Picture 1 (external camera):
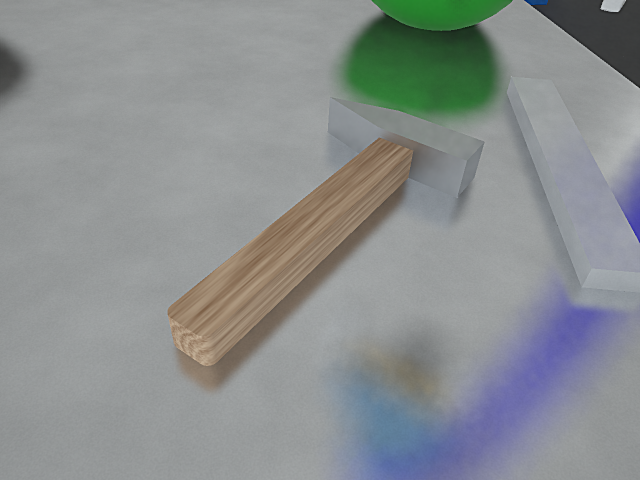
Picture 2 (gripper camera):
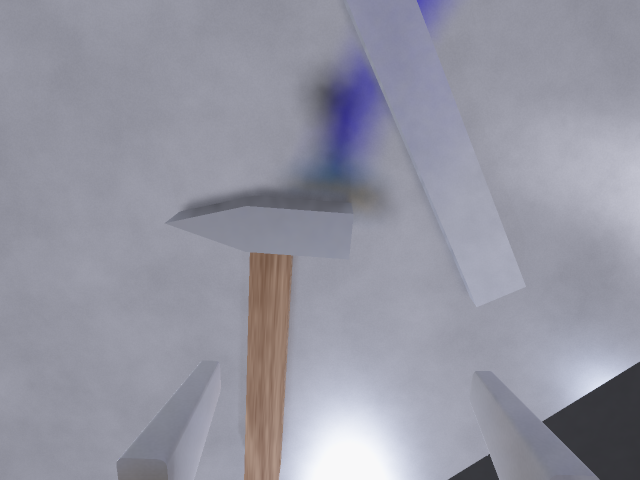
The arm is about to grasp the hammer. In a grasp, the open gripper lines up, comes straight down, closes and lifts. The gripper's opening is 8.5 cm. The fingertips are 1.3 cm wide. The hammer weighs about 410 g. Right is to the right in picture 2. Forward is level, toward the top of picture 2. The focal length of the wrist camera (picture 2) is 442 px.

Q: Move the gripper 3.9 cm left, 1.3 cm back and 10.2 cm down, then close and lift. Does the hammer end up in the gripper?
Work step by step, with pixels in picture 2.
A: Open fingertips: [194, 288] and [343, 293]
Their height above the table: 1.4 cm
Way in: clear.
The fingers overlap it by 0.5 cm from their tips.
Width at the pads: 2.2 cm
Once gripped, the pads press on it head-on.
Weight: about 410 g
Center of mass: [277, 241], 2.9 cm horizontally from the middle of where it's gripped
The pads can hold that.
Answer: Yes

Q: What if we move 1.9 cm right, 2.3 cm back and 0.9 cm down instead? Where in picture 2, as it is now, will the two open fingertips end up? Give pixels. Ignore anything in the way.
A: [281, 414] and [509, 423]

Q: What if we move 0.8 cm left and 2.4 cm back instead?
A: [204, 433] and [442, 442]
